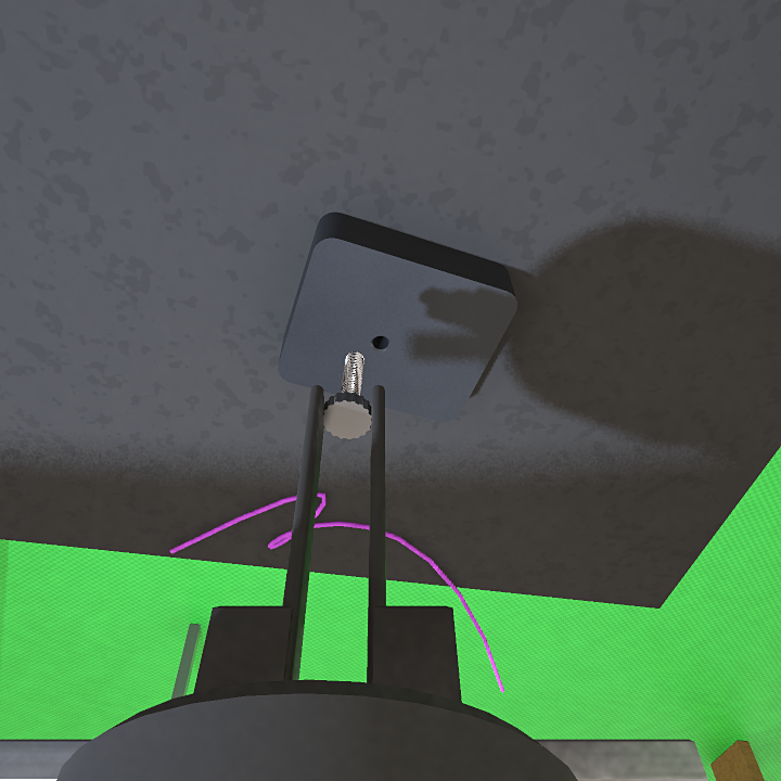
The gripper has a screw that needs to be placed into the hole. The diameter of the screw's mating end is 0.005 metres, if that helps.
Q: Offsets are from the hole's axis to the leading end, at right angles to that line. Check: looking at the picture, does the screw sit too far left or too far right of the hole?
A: Too far left

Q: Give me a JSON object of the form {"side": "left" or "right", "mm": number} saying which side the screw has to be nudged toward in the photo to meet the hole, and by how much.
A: {"side": "right", "mm": 8}

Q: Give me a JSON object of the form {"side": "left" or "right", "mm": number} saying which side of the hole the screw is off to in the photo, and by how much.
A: {"side": "left", "mm": 8}

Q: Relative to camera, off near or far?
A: Near

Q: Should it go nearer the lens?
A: No

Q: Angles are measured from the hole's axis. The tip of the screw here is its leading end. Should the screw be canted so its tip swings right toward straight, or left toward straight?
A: Left

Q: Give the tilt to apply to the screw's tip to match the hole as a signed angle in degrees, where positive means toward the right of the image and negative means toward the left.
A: -2°

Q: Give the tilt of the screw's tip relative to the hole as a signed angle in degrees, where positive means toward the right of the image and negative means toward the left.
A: +2°
